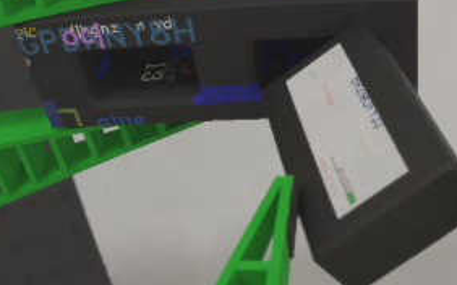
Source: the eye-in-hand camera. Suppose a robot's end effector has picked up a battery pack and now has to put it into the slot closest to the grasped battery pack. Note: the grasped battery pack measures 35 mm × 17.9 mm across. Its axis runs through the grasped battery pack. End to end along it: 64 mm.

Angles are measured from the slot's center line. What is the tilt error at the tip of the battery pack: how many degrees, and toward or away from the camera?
7.3° away from the camera
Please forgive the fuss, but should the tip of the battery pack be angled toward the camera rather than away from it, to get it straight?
Yes
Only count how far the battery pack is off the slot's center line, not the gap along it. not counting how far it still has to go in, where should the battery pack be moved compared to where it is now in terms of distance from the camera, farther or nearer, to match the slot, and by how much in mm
farther, 2.5 mm
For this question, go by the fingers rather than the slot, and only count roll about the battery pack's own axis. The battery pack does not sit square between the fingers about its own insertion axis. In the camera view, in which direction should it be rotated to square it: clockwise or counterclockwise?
Clockwise
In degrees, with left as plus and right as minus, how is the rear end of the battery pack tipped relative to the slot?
-16.2°
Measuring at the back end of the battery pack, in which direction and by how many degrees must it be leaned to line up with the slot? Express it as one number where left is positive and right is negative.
+16.2°
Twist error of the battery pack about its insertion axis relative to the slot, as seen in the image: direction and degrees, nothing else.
counterclockwise 29.0°
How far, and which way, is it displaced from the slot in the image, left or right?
2.9 mm right
